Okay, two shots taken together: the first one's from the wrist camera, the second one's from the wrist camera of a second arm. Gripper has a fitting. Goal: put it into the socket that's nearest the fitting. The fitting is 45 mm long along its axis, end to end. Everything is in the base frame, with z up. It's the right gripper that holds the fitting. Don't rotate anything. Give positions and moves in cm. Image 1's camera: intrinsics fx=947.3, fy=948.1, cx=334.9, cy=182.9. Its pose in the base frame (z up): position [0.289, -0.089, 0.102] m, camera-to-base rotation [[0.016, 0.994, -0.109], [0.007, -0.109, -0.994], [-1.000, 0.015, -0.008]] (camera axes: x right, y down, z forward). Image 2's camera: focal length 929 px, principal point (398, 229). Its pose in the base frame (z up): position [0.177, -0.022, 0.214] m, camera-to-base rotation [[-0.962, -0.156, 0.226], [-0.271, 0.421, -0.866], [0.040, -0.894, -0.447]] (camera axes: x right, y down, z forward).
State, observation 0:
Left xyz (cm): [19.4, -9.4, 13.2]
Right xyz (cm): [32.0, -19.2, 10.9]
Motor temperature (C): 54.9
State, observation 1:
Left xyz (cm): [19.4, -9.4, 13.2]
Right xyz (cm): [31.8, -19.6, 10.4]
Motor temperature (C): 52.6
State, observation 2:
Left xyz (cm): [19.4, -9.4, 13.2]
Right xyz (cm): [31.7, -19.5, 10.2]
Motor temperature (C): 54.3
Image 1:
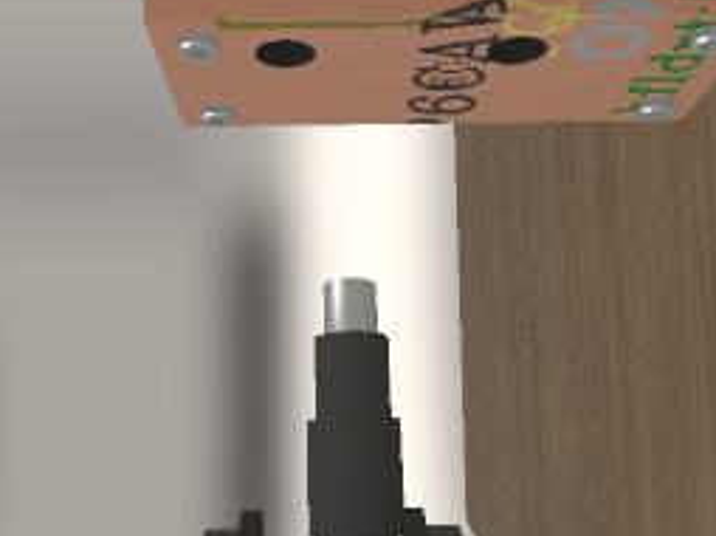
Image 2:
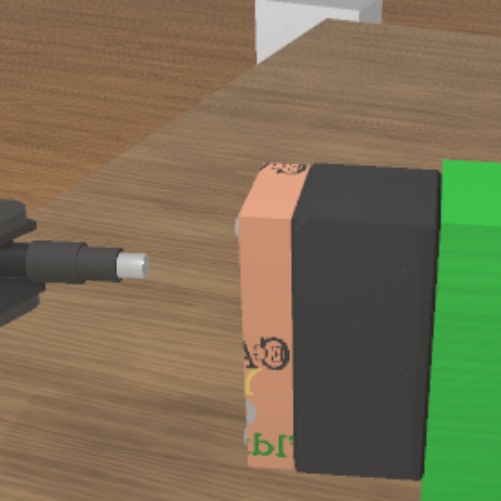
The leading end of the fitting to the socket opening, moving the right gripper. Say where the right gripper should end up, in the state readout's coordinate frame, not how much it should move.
[28.9, -19.5, 10.9]
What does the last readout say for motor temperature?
54.3 C
